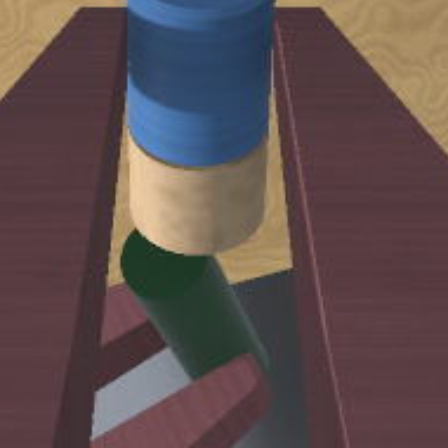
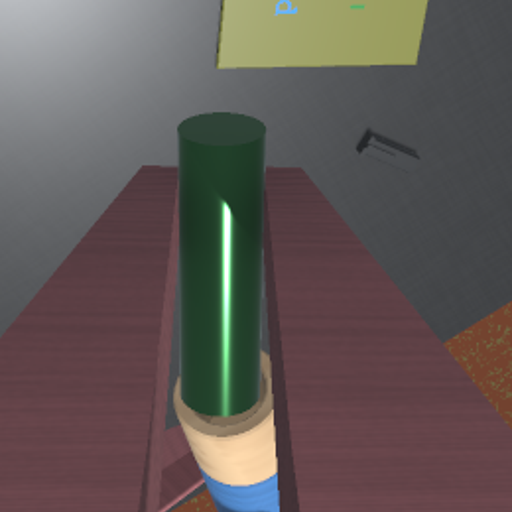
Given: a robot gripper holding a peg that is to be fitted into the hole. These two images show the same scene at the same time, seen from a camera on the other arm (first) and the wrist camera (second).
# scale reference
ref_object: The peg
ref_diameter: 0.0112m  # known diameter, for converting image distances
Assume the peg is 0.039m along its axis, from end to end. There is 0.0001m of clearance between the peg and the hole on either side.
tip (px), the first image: (163, 255)
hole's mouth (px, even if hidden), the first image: (197, 207)
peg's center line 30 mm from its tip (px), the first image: (216, 346)
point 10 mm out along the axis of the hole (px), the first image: (196, 267)
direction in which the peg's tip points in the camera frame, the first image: [-0.23, -0.63, -0.74]
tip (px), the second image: (219, 391)
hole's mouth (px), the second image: (227, 388)
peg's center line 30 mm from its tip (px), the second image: (221, 196)
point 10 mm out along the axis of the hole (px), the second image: (213, 349)
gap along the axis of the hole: 6.2 mm
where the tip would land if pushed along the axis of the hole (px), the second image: (228, 415)
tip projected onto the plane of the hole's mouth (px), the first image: (163, 218)
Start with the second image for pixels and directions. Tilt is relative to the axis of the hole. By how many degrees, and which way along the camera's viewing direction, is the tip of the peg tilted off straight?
17.7° toward the camera
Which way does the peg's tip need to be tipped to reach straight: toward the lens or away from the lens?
Away from the lens, by 17.7°.
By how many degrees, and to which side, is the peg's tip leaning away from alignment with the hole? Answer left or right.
16.7 degrees, left
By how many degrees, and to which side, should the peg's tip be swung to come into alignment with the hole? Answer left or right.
16.7 degrees, right
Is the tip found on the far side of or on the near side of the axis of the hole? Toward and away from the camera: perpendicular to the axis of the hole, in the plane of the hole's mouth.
near side
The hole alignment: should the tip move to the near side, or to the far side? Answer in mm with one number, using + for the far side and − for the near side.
4.3
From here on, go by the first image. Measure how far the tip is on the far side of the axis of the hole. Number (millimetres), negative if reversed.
-1.8
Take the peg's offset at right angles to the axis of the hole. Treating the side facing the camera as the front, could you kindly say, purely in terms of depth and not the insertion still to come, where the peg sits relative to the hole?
In front of it
